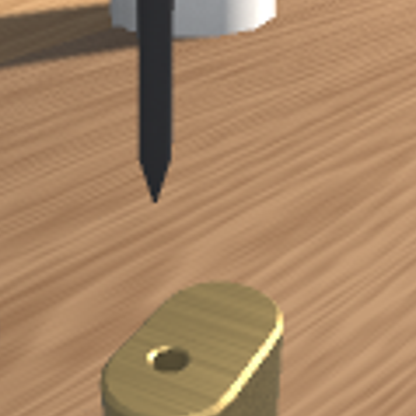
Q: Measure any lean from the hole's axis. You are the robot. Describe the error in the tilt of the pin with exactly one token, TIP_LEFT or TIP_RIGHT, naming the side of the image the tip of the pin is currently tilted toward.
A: TIP_LEFT
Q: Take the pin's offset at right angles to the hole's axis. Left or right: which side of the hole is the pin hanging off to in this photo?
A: left
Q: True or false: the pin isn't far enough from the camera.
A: False
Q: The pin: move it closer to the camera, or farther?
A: Closer
